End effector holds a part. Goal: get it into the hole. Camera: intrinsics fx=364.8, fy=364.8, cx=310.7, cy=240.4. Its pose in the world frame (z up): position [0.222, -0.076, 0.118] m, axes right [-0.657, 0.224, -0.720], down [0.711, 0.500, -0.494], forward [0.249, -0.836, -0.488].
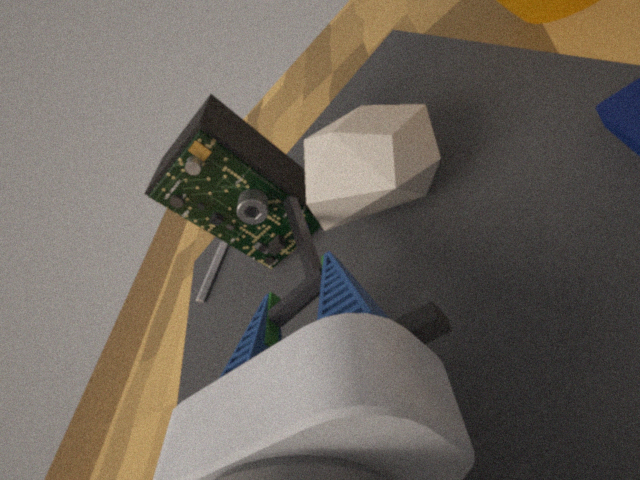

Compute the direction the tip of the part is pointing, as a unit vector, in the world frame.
[-0.05, -1.00, 0.01]
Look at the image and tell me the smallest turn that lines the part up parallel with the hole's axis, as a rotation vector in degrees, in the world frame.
[1, 0, -10]
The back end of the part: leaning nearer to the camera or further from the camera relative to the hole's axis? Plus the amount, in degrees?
Nearer, 6.9°
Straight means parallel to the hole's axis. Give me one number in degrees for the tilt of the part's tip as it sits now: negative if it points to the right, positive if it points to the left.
+6.6°
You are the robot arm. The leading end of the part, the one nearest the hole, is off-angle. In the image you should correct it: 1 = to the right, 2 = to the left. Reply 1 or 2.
1
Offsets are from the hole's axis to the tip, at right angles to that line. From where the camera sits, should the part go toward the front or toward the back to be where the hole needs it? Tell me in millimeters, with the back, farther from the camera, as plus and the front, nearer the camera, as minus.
+11.7 mm
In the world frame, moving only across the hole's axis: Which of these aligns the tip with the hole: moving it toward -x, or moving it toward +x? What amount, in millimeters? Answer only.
+x, 22.0 mm
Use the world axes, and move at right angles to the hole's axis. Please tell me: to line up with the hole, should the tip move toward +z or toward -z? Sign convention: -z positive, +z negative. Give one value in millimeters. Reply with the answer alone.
-9.1
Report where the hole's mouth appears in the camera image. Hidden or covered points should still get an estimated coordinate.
(252, 212)
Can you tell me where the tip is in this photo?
(290, 202)
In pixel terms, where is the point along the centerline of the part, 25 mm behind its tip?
(298, 226)
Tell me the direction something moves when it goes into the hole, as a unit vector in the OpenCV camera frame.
[-0.08, -0.64, 0.76]
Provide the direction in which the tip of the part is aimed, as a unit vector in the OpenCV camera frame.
[-0.20, -0.54, 0.81]
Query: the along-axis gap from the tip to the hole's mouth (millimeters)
6.2 mm
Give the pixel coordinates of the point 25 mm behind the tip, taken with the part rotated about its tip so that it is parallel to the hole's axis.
(292, 231)
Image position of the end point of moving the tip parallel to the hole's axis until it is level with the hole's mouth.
(290, 196)
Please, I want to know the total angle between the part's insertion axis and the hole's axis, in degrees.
9.6°
